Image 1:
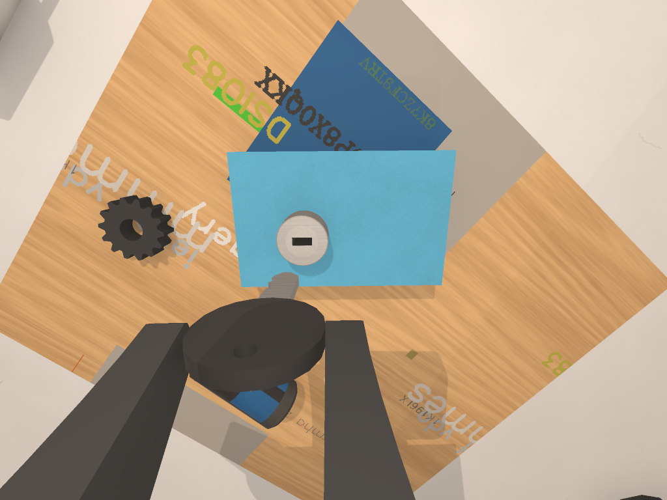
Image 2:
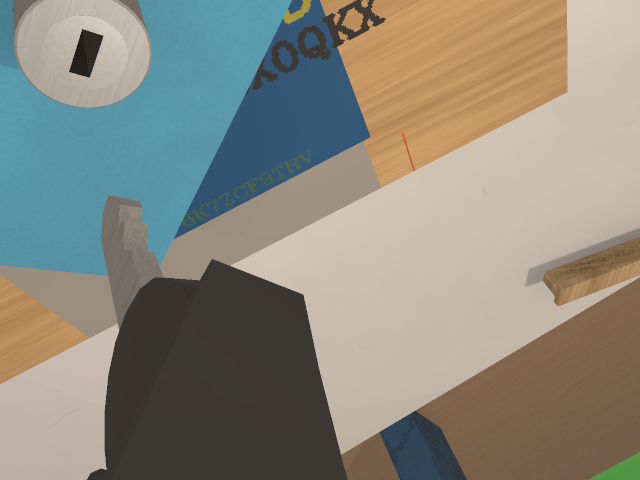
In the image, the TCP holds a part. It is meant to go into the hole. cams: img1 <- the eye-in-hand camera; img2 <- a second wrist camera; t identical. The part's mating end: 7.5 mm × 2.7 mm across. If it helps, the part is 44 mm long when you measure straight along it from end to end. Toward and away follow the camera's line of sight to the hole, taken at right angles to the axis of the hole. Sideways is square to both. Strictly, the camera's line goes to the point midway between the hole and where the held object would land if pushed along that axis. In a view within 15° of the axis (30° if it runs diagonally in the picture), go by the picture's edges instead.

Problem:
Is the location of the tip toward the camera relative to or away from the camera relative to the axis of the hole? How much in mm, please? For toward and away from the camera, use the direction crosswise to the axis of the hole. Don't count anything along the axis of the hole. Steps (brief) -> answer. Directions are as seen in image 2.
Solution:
Image 2: tip at (116,203), hole at (86,54)
Image 1: tip at (287,276), hole at (302,241)
Let g be the gap along the axis, d the offset away from image 2's camera, and s the offset to the right in image 2
s ≈ 0.7 mm
In image 2 it looks 18.2 mm out along the axis: 0.48 g + 0.88 d - 0.01 s = 18.2
In image 1 it looks 11.0 mm out along the axis: 0.29 g - 0.66 d - 0.69 s = 11.0
Solving: g = 38.7 mm, d = -0.4 mm
Final answer: 0.4 mm toward

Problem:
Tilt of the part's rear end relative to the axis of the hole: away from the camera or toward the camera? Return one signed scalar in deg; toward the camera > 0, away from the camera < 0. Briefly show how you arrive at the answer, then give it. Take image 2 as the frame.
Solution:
If it were straight, the part would be seen about 41° from end-on
It's seen about 40° from end-on
Its rear end leans 41 - 40 = 1° toward the camera, so its tip points away from the camera
Final answer: 1

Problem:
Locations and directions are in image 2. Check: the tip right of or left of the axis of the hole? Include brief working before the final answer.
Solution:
Tip at (116,203), hole at (86,54)
Gap along the axis ≈ 38.9 mm
Pushed straight in, it lands at (90,51)
Its miss has a component of 4.6 px right
Scale that way ≈ 6.31 px/mm
Offset = 4.6 / 6.31 = 0.7 mm
Final answer: Right

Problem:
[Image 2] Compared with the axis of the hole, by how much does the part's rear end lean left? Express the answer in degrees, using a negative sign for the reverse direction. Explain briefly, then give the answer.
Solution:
Tip at (116,203)
20 mm back along its center line: (146,324)
If it were straight, that would be at (138,327)
The difference has a component of 7.9 px right
At about 9.89 px/mm, that's 7.9 / 9.89 = 0.8 mm
Its rear end leans asin(0.8 / 20) = 2° that way, so its tip points left
Final answer: -2
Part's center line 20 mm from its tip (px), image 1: (271,308)
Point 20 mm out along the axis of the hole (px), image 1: (296,257)
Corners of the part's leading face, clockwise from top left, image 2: (108,195), (130,198), (124,212), (103,209)
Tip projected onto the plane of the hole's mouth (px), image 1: (300,240)
